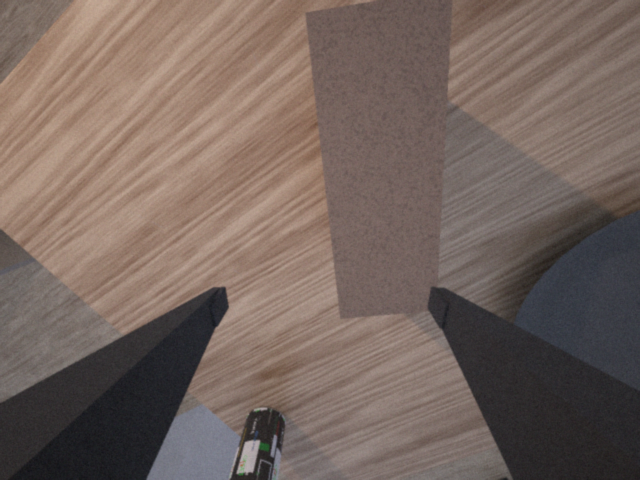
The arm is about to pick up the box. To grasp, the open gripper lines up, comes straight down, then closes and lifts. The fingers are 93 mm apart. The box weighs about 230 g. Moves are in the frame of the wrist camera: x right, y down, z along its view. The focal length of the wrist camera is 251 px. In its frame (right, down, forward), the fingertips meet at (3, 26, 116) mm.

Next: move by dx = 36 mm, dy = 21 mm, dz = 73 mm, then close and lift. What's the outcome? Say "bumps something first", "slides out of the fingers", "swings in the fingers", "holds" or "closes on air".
slides out of the fingers

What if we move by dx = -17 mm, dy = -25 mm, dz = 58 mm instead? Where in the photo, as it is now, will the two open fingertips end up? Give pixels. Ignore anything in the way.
(234, 242) and (367, 241)

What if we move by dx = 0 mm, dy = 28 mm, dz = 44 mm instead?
(252, 324) and (398, 325)
